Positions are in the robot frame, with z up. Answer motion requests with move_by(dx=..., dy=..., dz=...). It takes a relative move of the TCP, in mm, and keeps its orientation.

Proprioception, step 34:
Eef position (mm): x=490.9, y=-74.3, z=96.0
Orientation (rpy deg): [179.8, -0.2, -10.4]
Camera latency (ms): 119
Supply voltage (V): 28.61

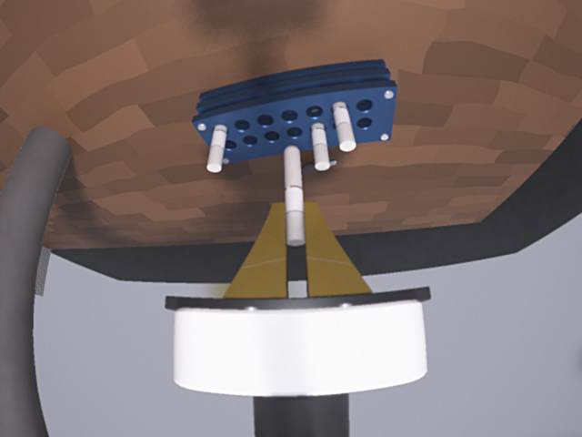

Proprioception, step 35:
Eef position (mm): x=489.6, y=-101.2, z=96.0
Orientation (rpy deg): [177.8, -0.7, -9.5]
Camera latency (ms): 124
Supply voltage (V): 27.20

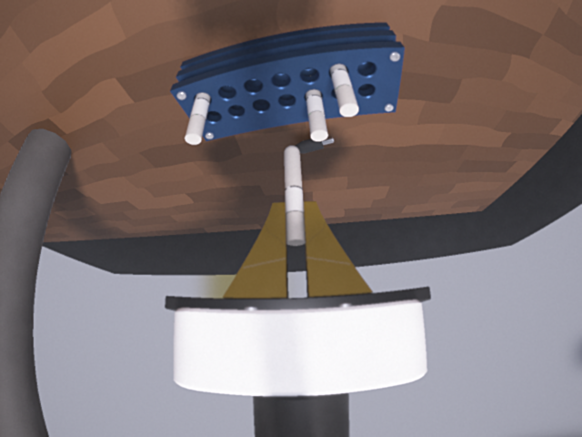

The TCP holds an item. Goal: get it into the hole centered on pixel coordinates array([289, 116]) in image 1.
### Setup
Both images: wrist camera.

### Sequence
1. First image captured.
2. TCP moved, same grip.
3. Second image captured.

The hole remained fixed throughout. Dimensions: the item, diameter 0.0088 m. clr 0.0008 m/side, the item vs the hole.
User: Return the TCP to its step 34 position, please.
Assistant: move_by(dx=1.3, dy=26.9, dz=0.0)
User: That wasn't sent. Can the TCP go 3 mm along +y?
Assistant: move_by(dx=0.0, dy=3.0, dz=0.0)
